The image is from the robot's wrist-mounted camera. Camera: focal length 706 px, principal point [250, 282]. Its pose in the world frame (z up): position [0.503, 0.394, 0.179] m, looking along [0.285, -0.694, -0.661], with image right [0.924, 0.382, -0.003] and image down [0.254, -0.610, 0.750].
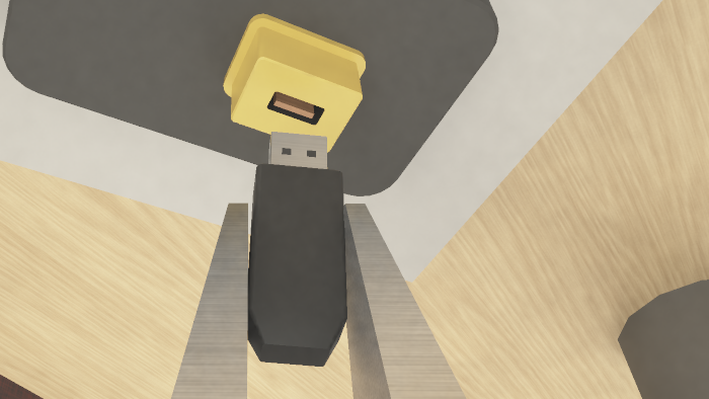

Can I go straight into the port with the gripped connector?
No. Tilt the gripped connector's rear end 3.5° right and 7.5° closer to the camera, pivoting on its tip. Turn it 17.8° clockwise, as seen from its rear end. Then guide it straight in.
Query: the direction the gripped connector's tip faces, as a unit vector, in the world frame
[-0.01, 0.14, -0.99]
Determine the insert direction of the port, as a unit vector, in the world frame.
[0.00, 0.00, -1.00]
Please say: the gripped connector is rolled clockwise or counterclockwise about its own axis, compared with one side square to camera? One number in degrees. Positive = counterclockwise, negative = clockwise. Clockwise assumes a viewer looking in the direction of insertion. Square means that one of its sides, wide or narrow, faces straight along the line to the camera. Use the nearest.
-7.0
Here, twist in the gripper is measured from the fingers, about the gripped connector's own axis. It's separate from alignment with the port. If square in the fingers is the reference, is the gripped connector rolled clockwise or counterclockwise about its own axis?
Clockwise
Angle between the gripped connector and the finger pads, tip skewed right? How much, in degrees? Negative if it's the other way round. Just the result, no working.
2.7
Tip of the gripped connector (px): [297, 140]
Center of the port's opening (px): [295, 108]
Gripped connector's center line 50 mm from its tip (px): [294, 344]
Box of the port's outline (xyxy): [266, 90, 325, 125]
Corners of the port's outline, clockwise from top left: [275, 90], [325, 109], [315, 125], [266, 108]
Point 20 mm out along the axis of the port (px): [299, 165]
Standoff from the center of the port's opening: 11.8 mm
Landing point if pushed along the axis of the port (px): [295, 108]
